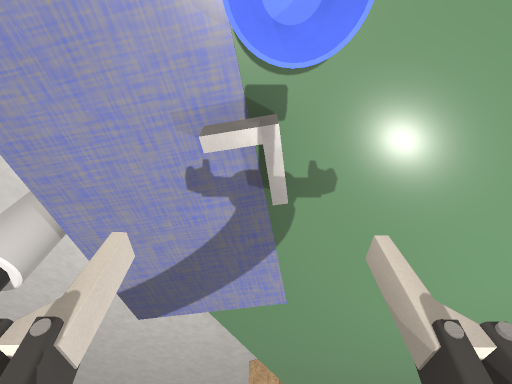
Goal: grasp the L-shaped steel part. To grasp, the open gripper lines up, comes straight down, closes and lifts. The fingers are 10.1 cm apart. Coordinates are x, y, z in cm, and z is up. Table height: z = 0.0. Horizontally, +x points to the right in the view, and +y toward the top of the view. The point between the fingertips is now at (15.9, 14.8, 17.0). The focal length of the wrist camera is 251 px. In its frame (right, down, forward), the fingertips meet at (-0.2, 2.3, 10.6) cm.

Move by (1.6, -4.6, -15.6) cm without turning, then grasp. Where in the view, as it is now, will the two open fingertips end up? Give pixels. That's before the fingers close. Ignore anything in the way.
(219, 165) and (316, 167)

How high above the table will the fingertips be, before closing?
1.4 cm

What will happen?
It's held firmly, and lifts cleanly.
